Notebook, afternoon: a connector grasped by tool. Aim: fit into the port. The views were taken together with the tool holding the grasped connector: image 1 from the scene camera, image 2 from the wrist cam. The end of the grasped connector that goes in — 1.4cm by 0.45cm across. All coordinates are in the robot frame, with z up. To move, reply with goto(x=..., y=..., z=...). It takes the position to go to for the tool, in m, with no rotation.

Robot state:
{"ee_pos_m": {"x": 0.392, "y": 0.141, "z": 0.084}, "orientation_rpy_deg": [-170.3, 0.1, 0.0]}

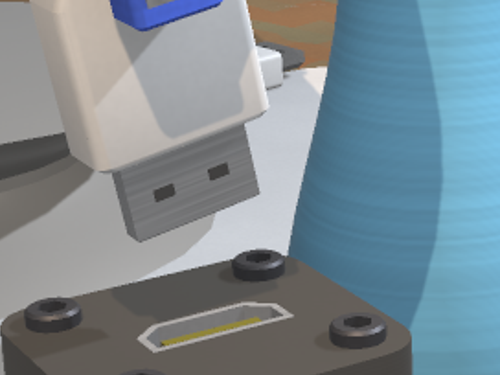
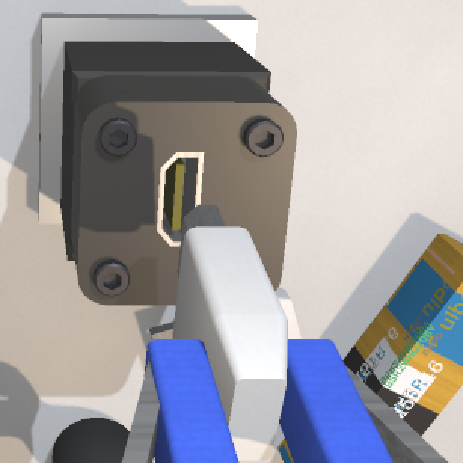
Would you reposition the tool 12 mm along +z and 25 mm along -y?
goto(x=0.392, y=0.116, z=0.096)
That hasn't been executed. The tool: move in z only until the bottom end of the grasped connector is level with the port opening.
goto(x=0.392, y=0.141, z=0.071)
